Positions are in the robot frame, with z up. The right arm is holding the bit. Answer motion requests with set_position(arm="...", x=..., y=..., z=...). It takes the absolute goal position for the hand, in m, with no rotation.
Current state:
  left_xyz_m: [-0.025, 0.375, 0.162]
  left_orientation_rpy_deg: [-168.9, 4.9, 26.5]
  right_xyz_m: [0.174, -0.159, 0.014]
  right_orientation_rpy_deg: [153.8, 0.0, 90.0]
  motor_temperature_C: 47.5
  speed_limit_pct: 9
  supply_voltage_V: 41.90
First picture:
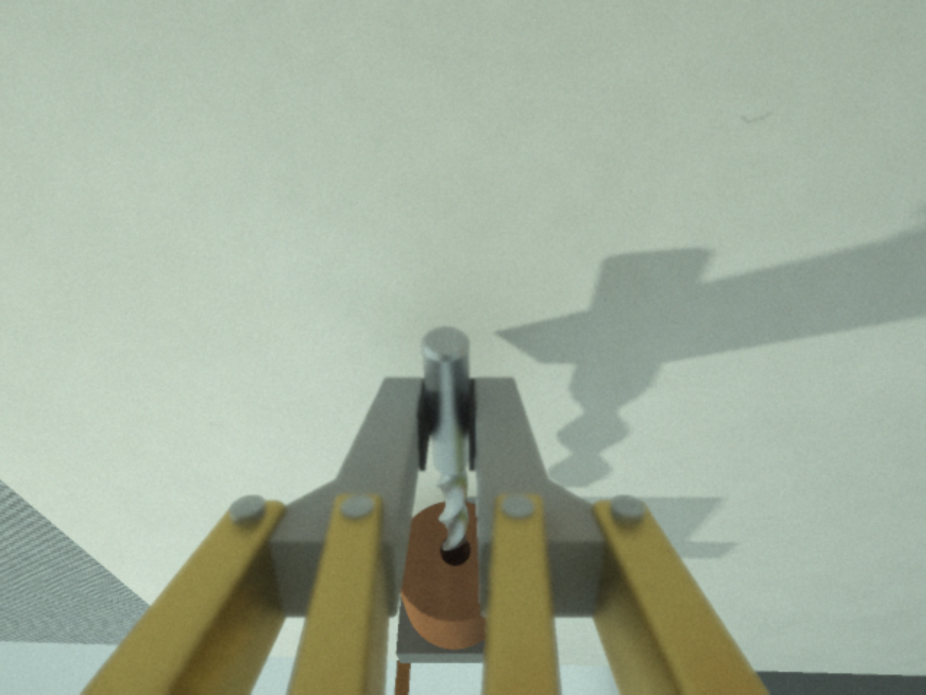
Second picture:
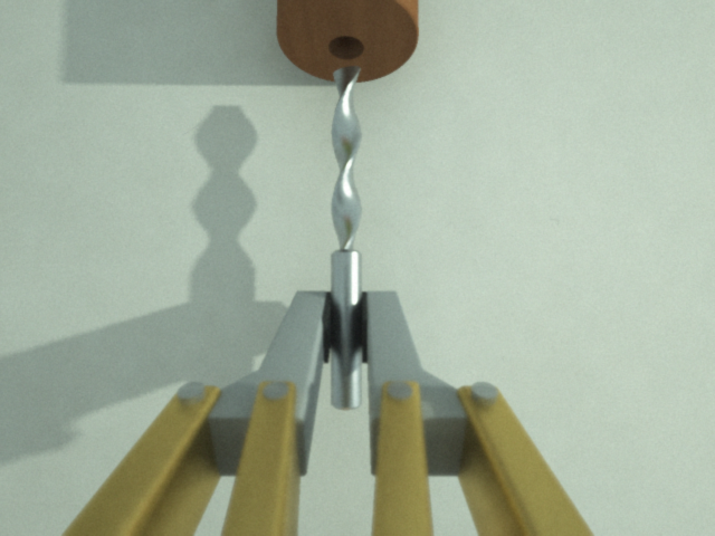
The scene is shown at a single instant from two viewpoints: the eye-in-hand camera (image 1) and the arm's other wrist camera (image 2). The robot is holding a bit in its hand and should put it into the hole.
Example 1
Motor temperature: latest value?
47.5 C
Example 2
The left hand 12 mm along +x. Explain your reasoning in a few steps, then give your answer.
Now at [-0.025, 0.375, 0.162]
Move by [0.012, 0.000, 0.000]
x: -0.025 + 0.012 = -0.013
y: 0.375 + 0.000 = 0.375
z: 0.162 + 0.000 = 0.162
Final answer: set_position(arm="left", x=-0.013, y=0.375, z=0.162)
